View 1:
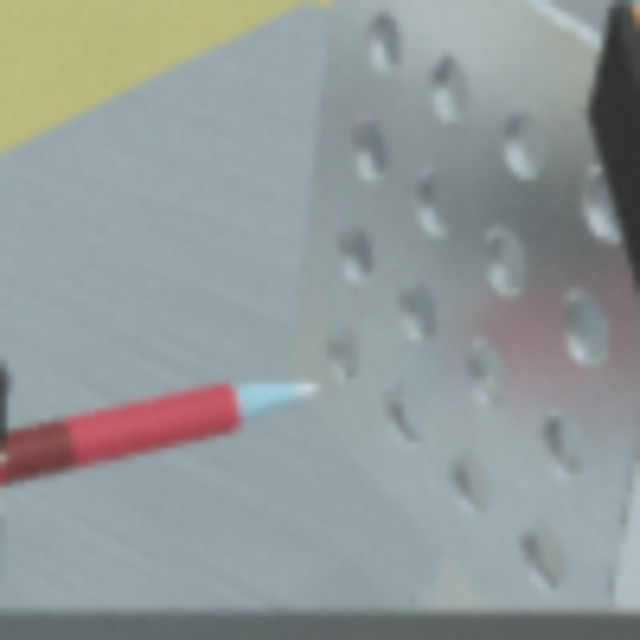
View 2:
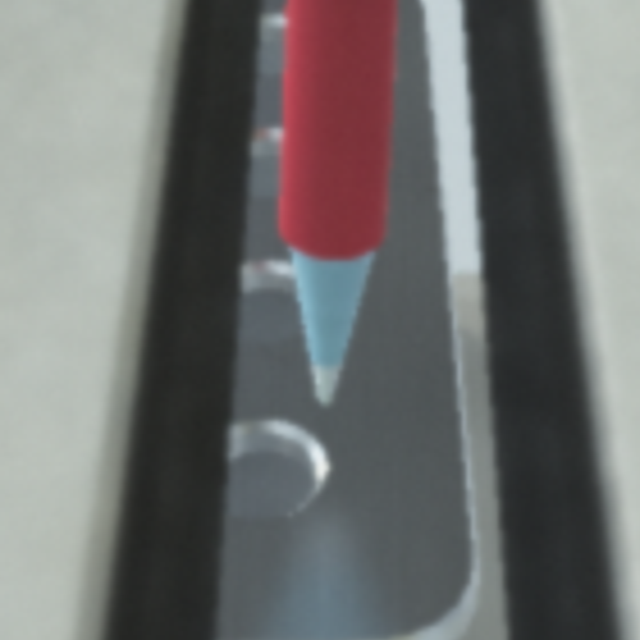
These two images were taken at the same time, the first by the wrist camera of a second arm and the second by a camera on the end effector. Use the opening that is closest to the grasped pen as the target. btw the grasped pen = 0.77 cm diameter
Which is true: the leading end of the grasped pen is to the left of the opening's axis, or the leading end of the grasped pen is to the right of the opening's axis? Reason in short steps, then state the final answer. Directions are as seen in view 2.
Leading end at (325, 400), opening at (261, 468)
Gap along the axis ≈ 5.0 mm
Pushed straight in, it lands at (325, 456)
Its miss has a component of 64.6 px right
Scale that way ≈ 13.56 px/mm
Offset = 64.6 / 13.56 = 4.8 mm
Final answer: Right
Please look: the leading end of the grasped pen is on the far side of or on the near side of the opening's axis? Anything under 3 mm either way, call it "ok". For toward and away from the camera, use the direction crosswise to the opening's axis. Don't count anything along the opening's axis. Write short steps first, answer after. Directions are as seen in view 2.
View 2: leading end at (325, 400), opening at (261, 468)
View 1: leading end at (315, 387), opening at (343, 353)
Let g be the gap along the axis, d the offset away from view 2's camera, and s the offset to the right in view 2
s ≈ 4.8 mm
In view 2 it looks 4.3 mm out along the axis: 0.73 g + 0.68 d - 0.01 s = 4.3
In view 1 it looks 5.3 mm out along the axis: 0.88 g - 0.39 d + 0.28 s = 5.3
Solving: g = 5.0 mm, d = 1.1 mm
Final answer: ok
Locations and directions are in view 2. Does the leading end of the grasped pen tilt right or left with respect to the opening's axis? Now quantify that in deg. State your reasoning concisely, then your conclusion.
Leading end at (325, 400)
30 mm back along its center line: (340, 43)
If it were straight, that would be at (323, 42)
The difference has a component of 17.4 px right
At about 14.31 px/mm, that's 17.4 / 14.31 = 1.2 mm
Its back end leans asin(1.2 / 30) = 2° that way, so its leading end points left
Final answer: 2° left
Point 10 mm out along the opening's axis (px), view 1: (288, 363)
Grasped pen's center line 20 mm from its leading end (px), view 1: (201, 413)
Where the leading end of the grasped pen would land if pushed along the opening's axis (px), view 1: (343, 382)
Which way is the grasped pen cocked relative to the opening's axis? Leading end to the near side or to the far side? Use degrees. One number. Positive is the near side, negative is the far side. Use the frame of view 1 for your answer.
+1
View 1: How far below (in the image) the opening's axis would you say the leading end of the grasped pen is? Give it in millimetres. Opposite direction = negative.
+4.4
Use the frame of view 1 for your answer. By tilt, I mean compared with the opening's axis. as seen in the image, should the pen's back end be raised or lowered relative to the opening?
it should be raised.
